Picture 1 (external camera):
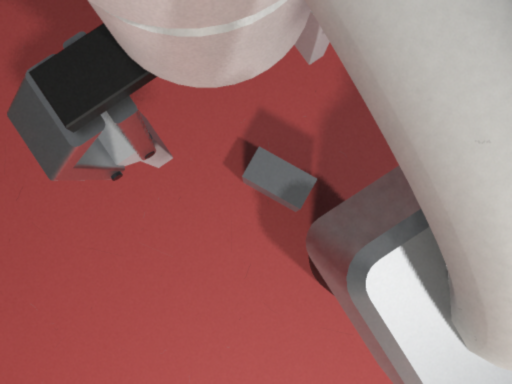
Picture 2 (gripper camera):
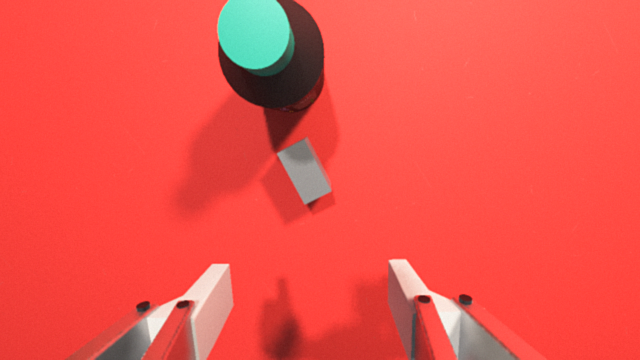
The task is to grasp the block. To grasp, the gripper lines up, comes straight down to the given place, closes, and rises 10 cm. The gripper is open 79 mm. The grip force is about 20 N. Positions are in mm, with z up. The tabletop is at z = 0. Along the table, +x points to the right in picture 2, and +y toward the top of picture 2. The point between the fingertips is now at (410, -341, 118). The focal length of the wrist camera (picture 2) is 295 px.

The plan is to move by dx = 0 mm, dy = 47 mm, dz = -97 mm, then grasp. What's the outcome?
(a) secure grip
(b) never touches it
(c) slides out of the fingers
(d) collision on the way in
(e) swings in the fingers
a

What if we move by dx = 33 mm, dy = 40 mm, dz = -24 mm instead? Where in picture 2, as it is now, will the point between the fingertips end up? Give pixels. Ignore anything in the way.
(369, 195)

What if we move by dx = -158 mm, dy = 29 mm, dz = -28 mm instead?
(40, 210)
